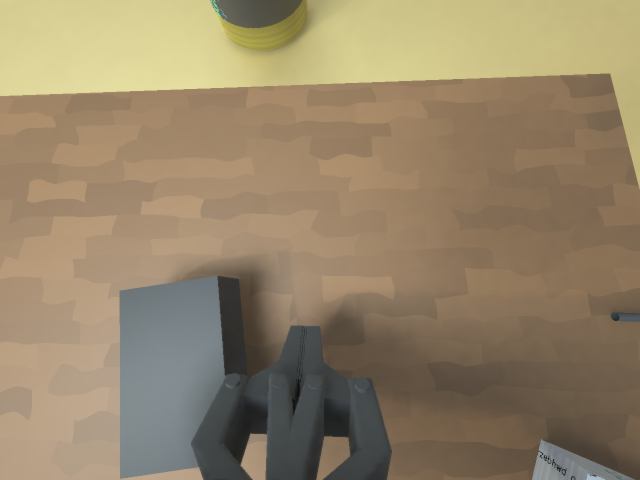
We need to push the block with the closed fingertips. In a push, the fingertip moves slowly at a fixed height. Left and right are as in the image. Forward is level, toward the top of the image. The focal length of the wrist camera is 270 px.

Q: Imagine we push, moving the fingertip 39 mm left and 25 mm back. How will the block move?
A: It slides, and turns clockwise by about 30° (seen from above).

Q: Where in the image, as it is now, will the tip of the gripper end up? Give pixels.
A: [213, 404]
